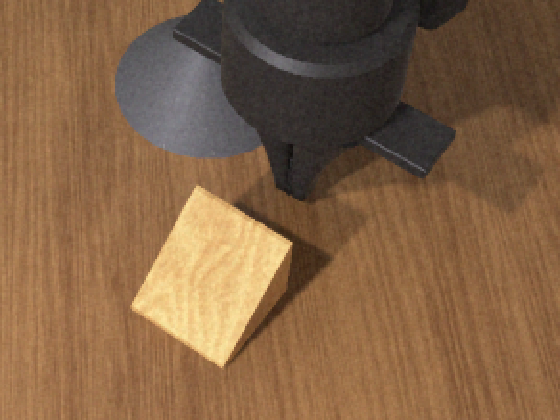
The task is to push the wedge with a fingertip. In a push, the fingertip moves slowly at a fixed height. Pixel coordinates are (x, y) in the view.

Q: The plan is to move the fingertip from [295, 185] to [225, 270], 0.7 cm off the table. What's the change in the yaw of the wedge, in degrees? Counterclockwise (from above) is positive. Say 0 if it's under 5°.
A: 0

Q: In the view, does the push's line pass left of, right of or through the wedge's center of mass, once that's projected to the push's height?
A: Through it

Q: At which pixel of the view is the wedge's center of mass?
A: [219, 272]

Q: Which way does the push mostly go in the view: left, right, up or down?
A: down
